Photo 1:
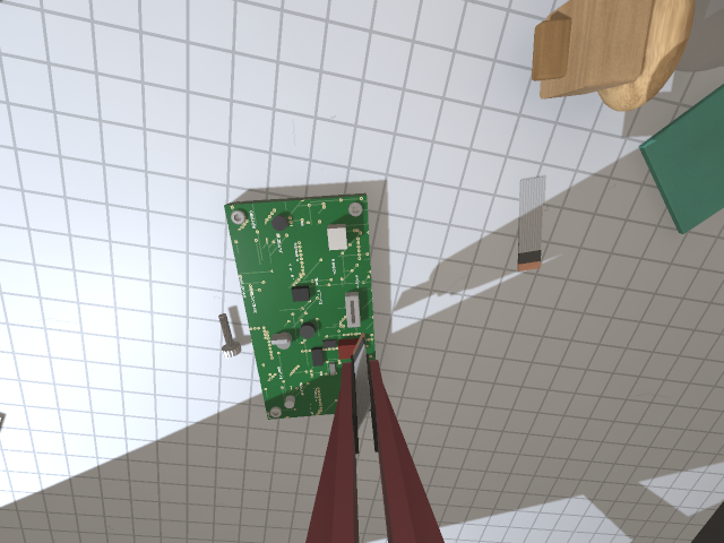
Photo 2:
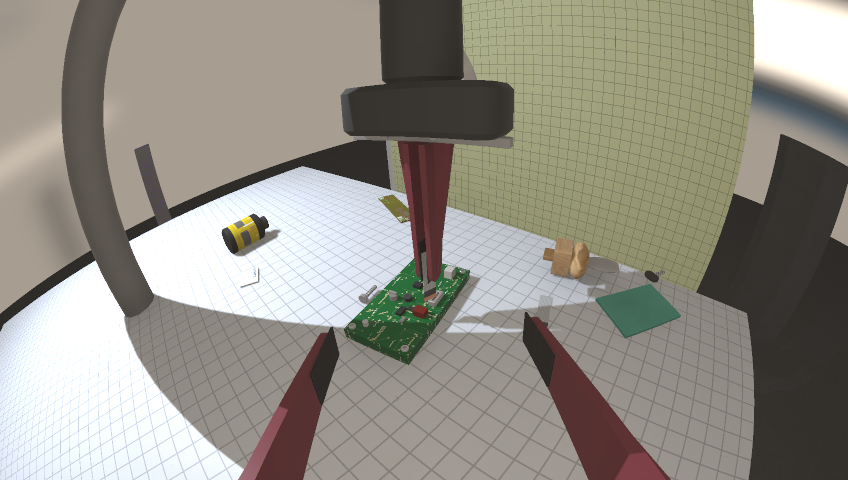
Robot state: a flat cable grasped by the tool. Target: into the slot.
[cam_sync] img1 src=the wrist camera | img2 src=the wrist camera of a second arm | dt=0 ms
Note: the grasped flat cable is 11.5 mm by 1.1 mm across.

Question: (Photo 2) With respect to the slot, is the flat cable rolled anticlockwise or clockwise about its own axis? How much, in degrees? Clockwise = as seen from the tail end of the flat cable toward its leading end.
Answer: clockwise, 27°
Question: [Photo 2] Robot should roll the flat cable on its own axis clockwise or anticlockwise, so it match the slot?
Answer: anticlockwise
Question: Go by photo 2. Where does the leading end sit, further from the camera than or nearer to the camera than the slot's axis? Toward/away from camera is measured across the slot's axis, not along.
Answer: nearer
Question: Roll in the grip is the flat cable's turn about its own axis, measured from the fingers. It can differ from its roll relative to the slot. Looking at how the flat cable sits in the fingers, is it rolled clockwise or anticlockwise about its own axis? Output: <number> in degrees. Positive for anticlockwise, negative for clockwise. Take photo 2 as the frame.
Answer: -27
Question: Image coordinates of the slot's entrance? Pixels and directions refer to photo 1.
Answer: [353, 312]
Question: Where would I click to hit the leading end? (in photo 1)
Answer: [358, 342]
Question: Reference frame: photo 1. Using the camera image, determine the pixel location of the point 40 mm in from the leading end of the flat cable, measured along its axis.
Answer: [363, 403]
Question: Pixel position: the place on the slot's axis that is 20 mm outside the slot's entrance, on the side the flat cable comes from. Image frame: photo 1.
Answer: [354, 334]
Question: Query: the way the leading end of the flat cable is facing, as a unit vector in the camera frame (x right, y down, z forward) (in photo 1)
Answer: [-0.05, -0.33, 0.94]
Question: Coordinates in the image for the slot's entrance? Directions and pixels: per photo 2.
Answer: [435, 295]
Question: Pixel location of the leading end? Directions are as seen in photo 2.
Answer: [430, 298]
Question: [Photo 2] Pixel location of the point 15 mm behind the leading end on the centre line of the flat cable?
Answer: [429, 284]
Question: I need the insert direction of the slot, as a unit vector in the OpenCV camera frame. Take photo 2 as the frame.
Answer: [0.05, 0.86, 0.51]
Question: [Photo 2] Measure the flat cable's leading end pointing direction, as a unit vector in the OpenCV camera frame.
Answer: [0.04, 0.86, 0.50]
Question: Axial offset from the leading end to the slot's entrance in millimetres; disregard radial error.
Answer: 7.2 mm
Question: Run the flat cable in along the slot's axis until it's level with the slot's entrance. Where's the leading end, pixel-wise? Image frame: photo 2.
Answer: [430, 305]
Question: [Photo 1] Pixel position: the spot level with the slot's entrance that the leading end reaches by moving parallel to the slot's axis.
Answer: [357, 334]
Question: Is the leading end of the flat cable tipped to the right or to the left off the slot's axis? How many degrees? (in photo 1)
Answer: 0°
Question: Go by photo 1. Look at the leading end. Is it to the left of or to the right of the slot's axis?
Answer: right
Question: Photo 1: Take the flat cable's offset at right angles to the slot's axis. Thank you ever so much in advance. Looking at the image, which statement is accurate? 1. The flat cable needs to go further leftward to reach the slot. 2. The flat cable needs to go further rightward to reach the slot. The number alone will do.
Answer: 1
